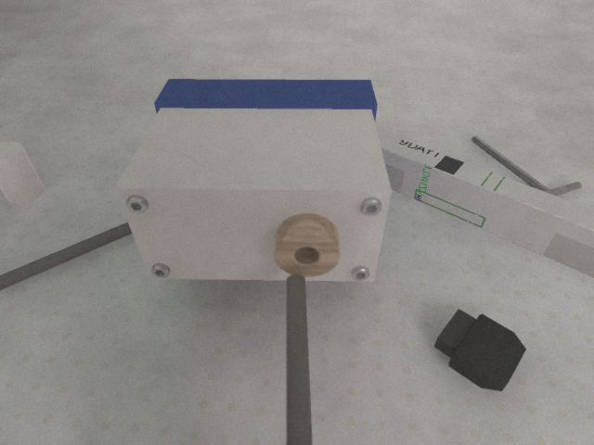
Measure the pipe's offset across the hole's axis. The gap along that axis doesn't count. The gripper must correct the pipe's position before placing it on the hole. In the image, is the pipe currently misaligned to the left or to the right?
To the left

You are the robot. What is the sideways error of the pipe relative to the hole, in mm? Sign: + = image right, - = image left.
-3.4 mm

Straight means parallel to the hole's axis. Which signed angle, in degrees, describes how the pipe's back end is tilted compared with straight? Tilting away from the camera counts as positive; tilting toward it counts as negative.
+3°

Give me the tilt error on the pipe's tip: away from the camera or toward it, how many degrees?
Toward the camera, 3°

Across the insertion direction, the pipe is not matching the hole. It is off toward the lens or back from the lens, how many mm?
Back from the lens, 7.6 mm.

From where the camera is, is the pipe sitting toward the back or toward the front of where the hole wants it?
back

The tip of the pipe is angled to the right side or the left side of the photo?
It is angled to the left side.

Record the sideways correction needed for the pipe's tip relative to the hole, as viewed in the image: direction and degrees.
Right, 2°
